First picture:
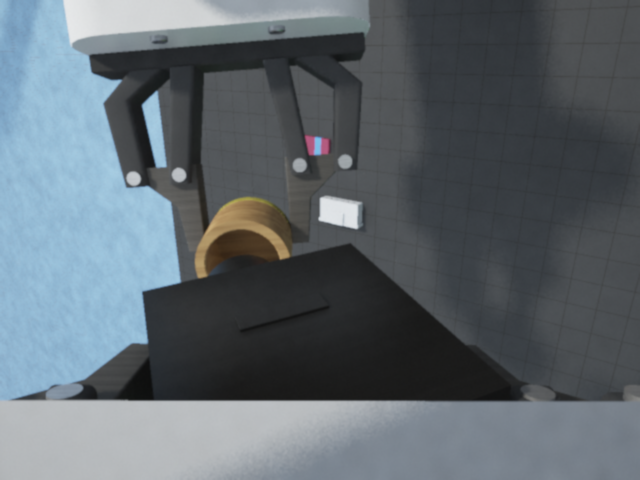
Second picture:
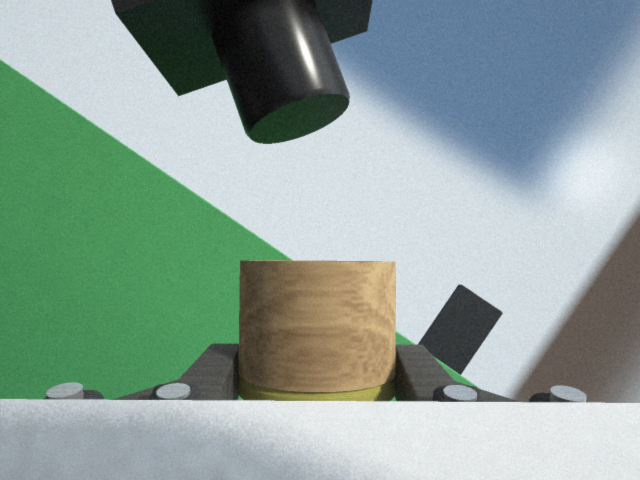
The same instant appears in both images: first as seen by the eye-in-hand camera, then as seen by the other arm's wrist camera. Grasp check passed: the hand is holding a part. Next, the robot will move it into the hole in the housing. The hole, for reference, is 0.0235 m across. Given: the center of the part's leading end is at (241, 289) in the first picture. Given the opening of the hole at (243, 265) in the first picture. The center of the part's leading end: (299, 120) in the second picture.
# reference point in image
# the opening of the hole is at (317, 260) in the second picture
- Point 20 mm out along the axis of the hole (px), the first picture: (233, 295)
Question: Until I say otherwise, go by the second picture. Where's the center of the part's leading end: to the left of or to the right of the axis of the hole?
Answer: Left
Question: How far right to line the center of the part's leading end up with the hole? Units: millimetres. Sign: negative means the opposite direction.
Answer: +4
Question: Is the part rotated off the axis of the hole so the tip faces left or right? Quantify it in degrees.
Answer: Right, 20.0°
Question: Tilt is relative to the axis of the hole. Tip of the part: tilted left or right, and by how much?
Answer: Right by 20.0°
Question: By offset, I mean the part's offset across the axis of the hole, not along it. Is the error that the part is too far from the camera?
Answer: No
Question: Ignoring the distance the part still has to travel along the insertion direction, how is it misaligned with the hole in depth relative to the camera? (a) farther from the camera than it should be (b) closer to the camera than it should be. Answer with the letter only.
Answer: b
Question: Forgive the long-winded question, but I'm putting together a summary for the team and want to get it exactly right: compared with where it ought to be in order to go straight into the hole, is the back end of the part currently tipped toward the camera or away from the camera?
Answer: Away
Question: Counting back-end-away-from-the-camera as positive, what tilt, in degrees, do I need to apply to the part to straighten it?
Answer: -3.9 degrees
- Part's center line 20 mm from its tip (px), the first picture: (262, 330)
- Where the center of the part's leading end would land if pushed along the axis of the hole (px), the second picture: (298, 260)
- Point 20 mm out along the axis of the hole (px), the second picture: (318, 158)
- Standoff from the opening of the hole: 26 mm
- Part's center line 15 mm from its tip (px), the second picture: (273, 48)
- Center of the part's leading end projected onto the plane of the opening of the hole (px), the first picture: (252, 250)
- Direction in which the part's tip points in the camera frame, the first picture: [-0.37, -0.37, 0.85]
